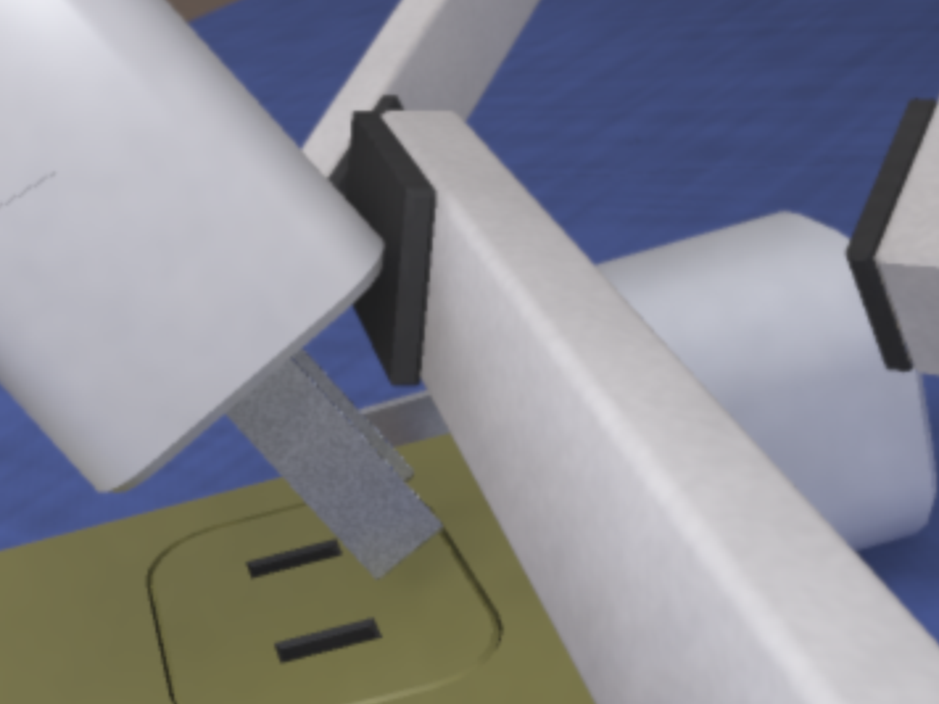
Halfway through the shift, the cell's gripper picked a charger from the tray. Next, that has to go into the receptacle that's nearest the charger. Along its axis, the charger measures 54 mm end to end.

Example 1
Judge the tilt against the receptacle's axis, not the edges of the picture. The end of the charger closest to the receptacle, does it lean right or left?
It leans right.

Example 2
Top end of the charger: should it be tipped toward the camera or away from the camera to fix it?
toward

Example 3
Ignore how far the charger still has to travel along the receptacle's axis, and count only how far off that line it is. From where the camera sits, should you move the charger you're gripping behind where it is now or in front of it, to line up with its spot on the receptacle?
In front

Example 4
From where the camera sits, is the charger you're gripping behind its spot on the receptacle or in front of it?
Behind

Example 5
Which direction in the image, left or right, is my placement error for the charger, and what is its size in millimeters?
Right, 8 mm
